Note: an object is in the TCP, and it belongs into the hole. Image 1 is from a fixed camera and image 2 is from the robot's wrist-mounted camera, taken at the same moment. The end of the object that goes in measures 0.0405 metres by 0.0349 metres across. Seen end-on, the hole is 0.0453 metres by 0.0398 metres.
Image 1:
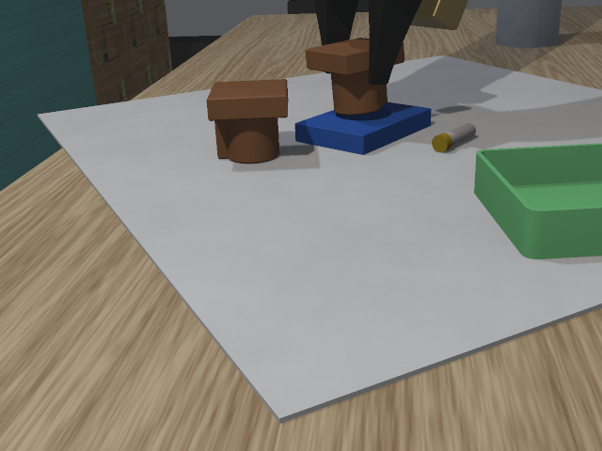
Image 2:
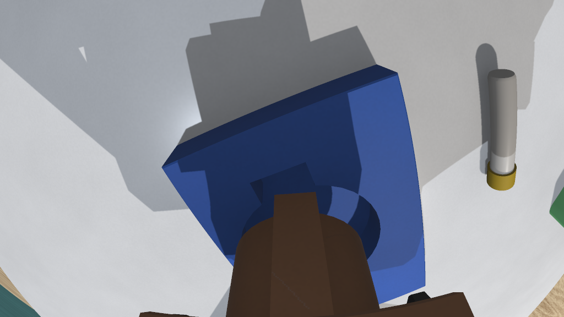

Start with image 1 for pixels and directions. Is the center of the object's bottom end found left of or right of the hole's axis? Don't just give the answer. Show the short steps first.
Leading end at (358, 109), hole at (363, 113)
Gap along the axis ≈ 2.5 mm
Pushed straight in, it lands at (358, 112)
Its miss has a component of 4.9 px left
Scale that way ≈ 1.41 px/mm
Offset = 4.9 / 1.41 = 3.5 mm
Answer: Left

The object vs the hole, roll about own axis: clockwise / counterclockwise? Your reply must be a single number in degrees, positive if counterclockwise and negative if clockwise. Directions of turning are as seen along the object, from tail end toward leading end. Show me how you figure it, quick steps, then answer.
Across its leading end, its midline runs from (336, 115) to (379, 103)
Matched to the hole, that would run from (342, 116) to (373, 102)
So it's rolled about 17° clockwise
Answer: -17

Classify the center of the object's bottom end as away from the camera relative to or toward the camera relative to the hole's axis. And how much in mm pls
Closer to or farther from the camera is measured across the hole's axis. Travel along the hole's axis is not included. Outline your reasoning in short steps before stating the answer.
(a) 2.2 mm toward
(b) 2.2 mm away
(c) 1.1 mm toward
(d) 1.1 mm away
Image 1: leading end at (358, 109), hole at (363, 113)
Image 2: leading end at (299, 256), hole at (312, 244)
Let g be the gap along the axis, d the offset away from image 1's camera, and s the offset to the right in image 1
s ≈ -3.5 mm
In image 1 it looks 3.0 mm out along the axis: 0.97 g + 0.25 d = 3.0
In image 2 it looks -4.0 mm across the axis (right is positive): -0.74 d + 0.68 s = -4.0
Solving: g = 2.5 mm, d = 2.2 mm
Answer: b

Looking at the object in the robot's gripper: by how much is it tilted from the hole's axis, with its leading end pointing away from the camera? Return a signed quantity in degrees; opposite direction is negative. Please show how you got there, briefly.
If it were straight, the object would be seen about 76° from end-on
It's seen about 76° from end-on
Its tail end leans 76 - 76 = 0°
Answer: 0
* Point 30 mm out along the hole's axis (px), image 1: (363, 71)
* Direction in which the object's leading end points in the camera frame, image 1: [0.11, 0.92, 0.38]
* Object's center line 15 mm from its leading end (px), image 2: (302, 302)
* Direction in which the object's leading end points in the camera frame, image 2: [0.00, -0.50, 0.87]
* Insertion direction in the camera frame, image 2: [-0.04, -0.45, 0.89]
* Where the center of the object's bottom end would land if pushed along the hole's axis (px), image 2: (298, 249)

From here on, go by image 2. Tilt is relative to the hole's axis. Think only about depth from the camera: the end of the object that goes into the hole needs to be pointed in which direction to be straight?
Away from the camera
